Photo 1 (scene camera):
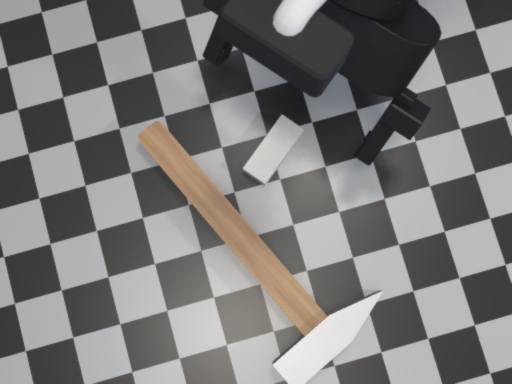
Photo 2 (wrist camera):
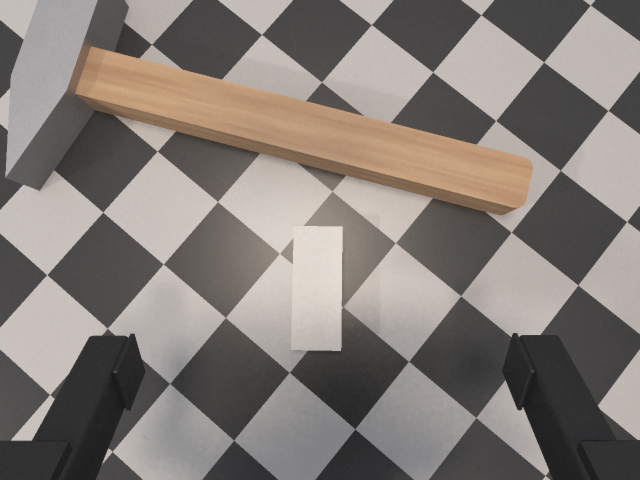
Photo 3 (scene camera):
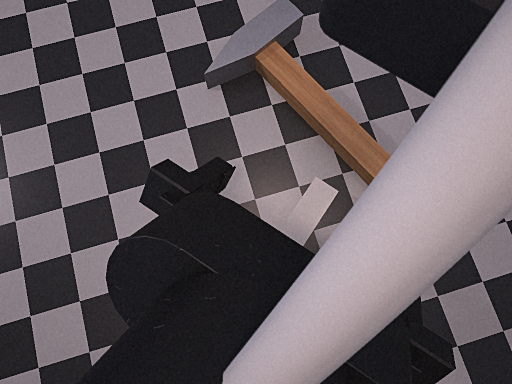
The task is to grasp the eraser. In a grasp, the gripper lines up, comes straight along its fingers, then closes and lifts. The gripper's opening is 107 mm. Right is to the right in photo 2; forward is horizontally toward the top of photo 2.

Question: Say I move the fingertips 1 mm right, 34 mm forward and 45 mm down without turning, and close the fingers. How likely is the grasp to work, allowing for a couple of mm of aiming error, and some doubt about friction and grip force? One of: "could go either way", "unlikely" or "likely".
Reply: unlikely
